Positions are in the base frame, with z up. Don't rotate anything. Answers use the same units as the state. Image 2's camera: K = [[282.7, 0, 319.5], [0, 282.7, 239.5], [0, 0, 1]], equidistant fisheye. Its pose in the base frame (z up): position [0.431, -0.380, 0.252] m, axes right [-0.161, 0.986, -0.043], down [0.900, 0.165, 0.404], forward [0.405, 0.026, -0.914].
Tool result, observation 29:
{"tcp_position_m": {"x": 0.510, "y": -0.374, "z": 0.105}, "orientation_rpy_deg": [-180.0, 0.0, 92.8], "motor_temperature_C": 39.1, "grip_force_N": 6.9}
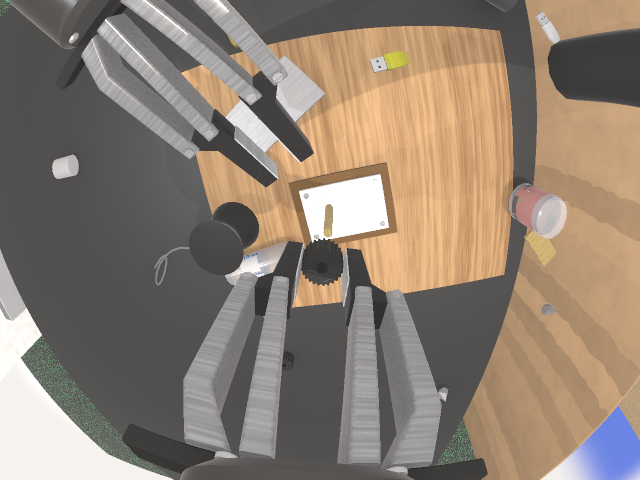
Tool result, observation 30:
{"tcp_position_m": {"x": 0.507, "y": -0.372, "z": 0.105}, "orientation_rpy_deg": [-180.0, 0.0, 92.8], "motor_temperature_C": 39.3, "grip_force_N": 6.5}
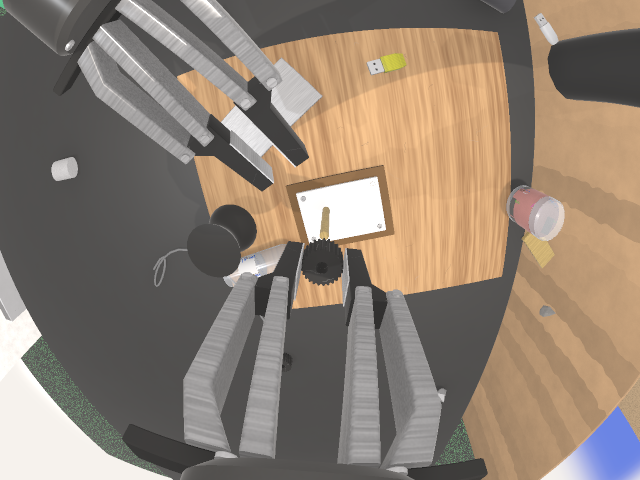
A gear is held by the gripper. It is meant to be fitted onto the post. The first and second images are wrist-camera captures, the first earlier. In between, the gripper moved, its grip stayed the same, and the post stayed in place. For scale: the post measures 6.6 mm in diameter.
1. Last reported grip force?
6.5 N
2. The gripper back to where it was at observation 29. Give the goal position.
{"x": 0.510, "y": -0.374, "z": 0.105}
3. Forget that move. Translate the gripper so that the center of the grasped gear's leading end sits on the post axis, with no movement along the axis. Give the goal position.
{"x": 0.507, "y": -0.372, "z": 0.105}
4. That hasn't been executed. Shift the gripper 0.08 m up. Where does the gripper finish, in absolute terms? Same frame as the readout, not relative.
{"x": 0.507, "y": -0.372, "z": 0.185}
